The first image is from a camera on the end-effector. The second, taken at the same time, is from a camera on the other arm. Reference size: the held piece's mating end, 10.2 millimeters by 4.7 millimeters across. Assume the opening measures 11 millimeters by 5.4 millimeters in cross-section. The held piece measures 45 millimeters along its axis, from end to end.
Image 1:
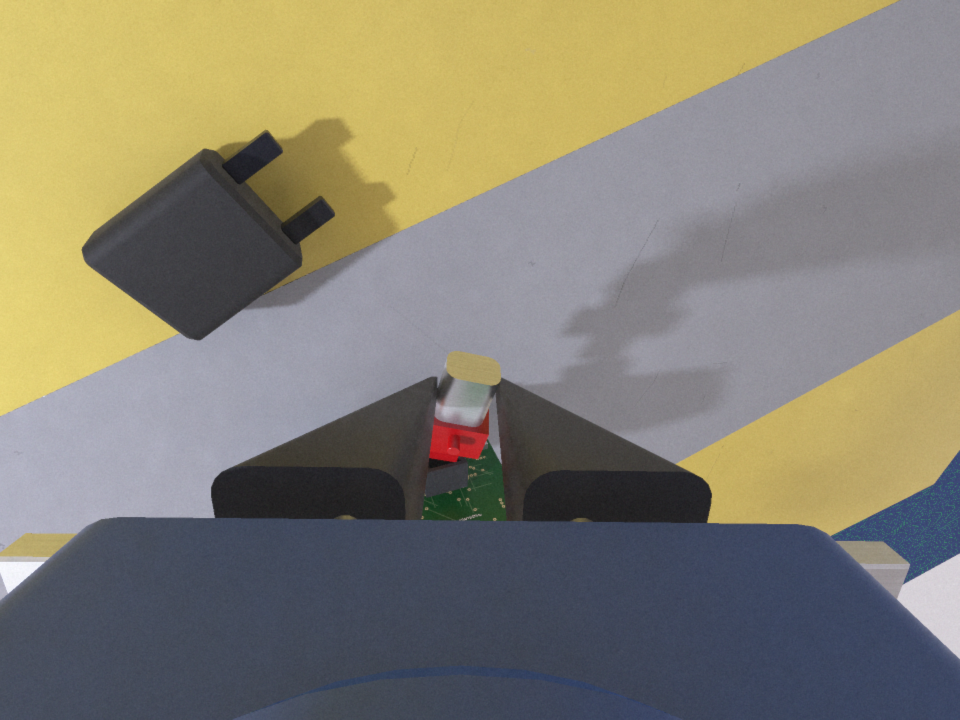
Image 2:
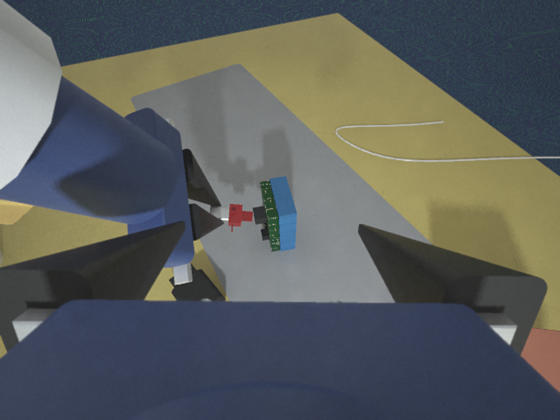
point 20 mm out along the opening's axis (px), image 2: [235, 219]
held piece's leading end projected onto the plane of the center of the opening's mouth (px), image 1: [442, 457]
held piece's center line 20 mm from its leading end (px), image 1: [455, 419]
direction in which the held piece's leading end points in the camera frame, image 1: [-0.26, 0.71, 0.65]
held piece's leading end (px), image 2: [252, 216]

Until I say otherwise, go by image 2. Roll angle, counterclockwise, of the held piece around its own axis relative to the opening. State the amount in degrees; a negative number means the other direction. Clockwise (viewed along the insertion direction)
-20.1
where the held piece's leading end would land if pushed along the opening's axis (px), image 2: [253, 216]
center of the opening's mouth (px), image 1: [442, 458]
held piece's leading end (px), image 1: [442, 454]
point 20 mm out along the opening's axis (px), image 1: [441, 416]
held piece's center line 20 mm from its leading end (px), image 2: [233, 215]

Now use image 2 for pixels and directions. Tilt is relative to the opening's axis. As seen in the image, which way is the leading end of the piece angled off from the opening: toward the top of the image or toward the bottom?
bottom

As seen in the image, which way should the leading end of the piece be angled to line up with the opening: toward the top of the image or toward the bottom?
top
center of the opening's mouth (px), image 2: [253, 216]

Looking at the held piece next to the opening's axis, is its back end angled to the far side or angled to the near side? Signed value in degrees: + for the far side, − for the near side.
-3.8

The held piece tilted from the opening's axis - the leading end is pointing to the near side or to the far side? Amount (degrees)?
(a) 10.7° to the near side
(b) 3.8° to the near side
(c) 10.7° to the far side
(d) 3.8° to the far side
d

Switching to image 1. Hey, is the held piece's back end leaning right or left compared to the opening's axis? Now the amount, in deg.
12.8° right
